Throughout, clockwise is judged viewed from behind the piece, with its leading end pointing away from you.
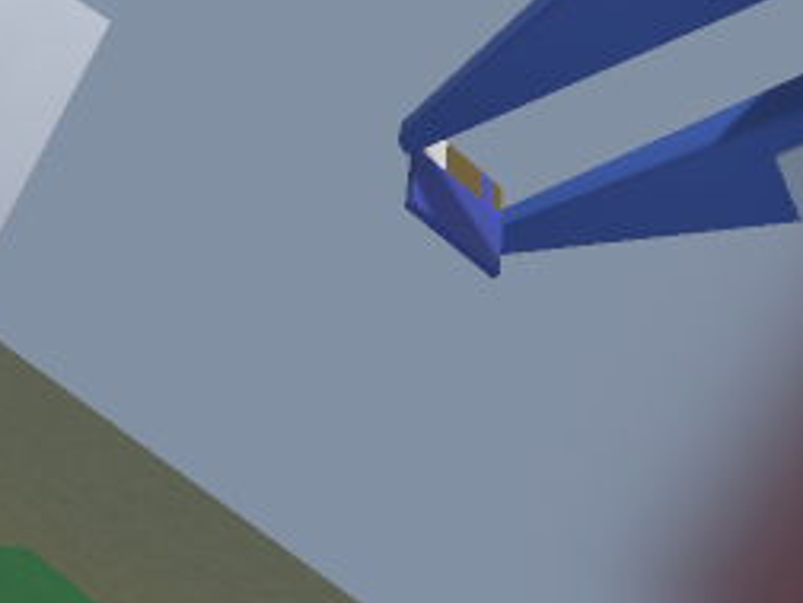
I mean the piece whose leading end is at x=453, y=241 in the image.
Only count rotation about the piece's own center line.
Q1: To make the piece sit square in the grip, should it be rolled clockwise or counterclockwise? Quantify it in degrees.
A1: 19° counterclockwise
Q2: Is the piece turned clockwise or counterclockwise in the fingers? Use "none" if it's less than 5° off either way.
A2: Clockwise
